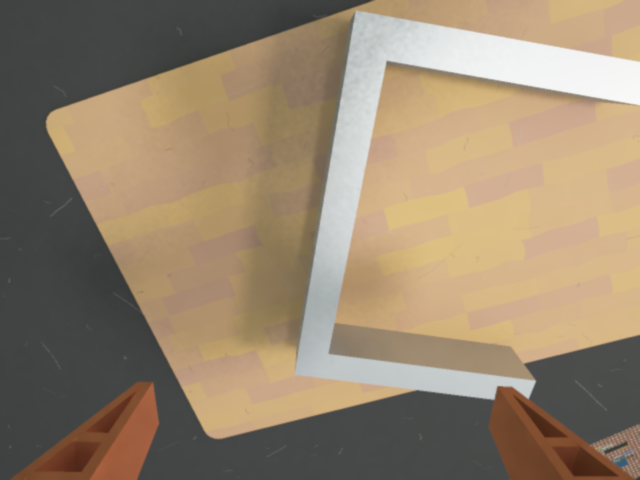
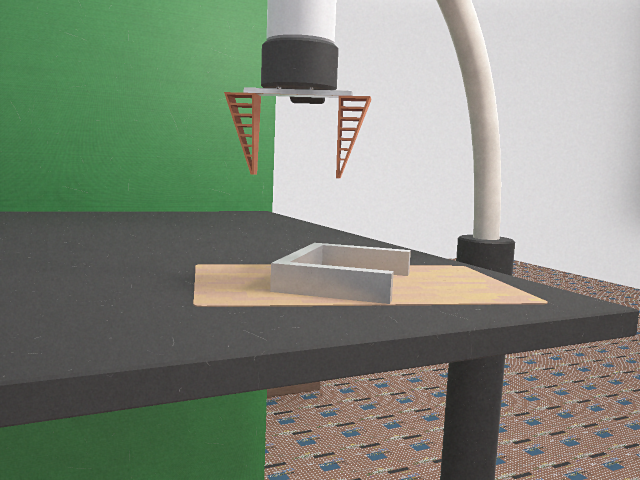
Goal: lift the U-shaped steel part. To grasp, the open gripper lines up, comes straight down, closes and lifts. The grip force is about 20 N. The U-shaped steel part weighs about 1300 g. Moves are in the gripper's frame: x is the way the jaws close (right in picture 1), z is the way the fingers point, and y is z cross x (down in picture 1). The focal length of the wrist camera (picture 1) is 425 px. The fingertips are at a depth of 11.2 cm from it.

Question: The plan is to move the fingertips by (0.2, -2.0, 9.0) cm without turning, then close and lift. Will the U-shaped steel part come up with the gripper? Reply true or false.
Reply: false
